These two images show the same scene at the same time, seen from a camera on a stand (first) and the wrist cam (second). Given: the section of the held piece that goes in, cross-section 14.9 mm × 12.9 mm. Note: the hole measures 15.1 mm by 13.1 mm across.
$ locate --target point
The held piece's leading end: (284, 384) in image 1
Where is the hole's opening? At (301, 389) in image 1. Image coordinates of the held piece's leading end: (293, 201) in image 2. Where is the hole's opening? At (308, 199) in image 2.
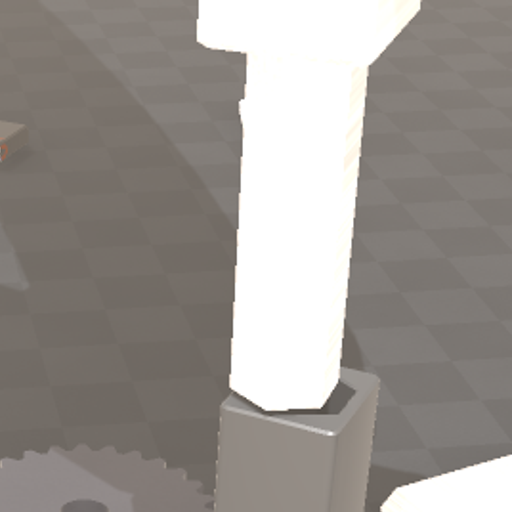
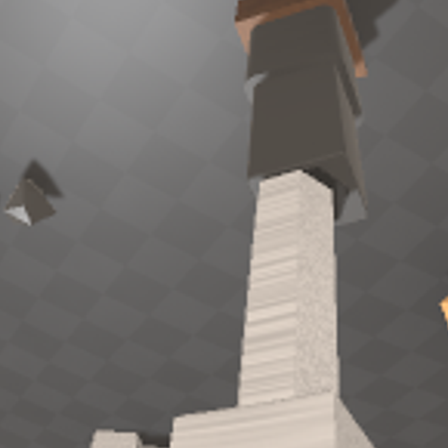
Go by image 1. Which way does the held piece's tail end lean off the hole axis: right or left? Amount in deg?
left, 1°
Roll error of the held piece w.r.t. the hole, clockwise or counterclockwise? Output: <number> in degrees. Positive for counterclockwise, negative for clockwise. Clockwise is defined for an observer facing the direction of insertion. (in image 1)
3
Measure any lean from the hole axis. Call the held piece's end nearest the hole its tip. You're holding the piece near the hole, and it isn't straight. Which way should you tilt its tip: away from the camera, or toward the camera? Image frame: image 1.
toward
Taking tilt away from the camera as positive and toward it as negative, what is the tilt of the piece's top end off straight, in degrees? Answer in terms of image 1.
-2°
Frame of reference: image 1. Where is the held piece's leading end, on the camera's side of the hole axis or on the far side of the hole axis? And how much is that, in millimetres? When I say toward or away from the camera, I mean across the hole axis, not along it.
camera's side, 1.7 mm
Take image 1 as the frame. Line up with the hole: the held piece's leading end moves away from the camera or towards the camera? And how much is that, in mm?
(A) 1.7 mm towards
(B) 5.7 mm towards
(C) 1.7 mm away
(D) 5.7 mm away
C
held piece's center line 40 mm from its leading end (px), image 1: (305, 102)
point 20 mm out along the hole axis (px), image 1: (314, 255)
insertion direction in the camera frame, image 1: [0.01, 0.86, 0.52]
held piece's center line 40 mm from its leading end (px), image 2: (286, 386)
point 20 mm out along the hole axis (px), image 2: (312, 278)
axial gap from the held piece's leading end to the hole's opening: 1.5 mm
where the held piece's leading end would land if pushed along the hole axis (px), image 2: (293, 196)
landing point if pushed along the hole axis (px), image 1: (283, 394)
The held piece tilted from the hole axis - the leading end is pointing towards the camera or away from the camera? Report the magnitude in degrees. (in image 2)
towards, 1°
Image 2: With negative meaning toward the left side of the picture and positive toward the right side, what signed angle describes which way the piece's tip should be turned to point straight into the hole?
-2°
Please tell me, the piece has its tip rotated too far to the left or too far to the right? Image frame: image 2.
Too far to the right.
